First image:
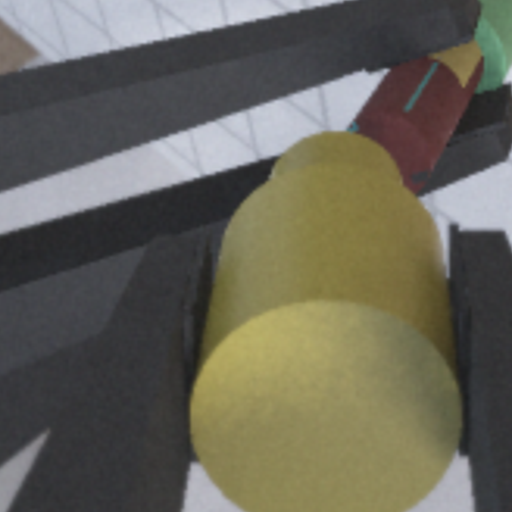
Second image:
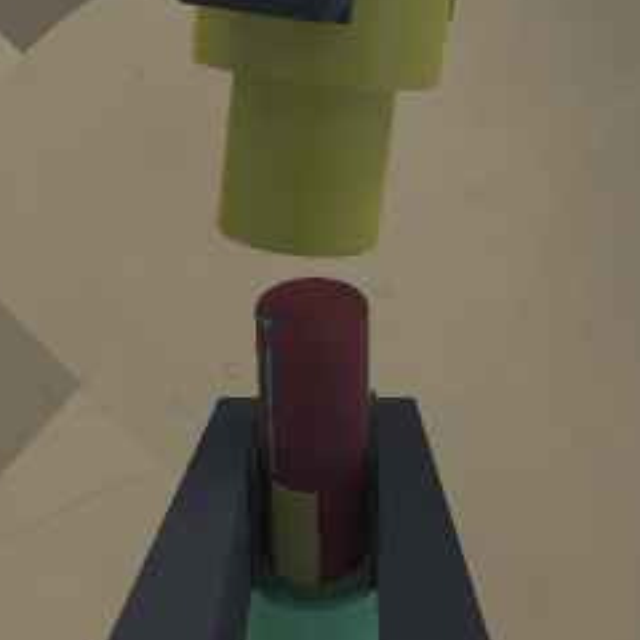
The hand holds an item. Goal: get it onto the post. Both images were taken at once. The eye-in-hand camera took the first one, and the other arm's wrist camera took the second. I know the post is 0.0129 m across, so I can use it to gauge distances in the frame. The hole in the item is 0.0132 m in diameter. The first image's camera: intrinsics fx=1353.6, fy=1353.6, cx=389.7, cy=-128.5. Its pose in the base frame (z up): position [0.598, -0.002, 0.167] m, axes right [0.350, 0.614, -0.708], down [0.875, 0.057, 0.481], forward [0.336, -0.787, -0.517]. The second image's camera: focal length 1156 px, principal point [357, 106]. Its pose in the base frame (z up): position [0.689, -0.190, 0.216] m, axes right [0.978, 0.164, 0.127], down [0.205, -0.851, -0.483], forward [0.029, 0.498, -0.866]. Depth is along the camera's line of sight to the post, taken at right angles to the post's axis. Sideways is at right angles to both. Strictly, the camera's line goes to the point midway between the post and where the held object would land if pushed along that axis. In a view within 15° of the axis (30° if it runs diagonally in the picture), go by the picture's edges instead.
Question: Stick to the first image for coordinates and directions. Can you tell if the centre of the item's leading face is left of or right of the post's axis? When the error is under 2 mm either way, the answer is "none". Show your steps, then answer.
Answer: Leading end at [335, 191], post at [385, 156]
Gap along the axis ≈ 11.3 mm
Pushed straight on, it lands at [360, 153]
Its miss has a component of 21.9 px left
Scale that way ≈ 7.39 px/mm
Offset = 21.9 / 7.39 = 3.0 mm
Answer: left

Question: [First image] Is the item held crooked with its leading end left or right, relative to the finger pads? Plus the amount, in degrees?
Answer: 0°

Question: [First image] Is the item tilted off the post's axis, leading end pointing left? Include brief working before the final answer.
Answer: Leading end at [335, 191]
30 mm back along its center line: [330, 327]
If it were straight, that would be at [250, 318]
The difference has a component of 71.2 px right
At about 9.37 px/mm, that's 71.2 / 9.37 = 7.6 mm
Its tail end leans asin(7.6 / 30) = 15° that way, so its leading end points left
Answer: yes
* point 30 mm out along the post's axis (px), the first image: [314, 269]
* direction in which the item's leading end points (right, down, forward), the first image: [-0.02, -0.26, 0.97]
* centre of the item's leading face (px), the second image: [297, 234]
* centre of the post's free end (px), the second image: [312, 307]
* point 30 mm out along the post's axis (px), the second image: [307, 60]
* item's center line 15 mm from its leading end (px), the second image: [313, 96]
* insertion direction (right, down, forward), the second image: [0.00, 0.92, 0.40]
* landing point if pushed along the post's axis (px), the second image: [299, 323]

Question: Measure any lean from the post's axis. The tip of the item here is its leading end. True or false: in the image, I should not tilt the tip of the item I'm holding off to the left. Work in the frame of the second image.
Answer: True

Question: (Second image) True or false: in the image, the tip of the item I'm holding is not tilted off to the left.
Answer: False

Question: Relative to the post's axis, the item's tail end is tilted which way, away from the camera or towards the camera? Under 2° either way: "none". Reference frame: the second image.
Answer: away

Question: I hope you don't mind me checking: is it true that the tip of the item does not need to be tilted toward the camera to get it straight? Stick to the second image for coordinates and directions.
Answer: Yes
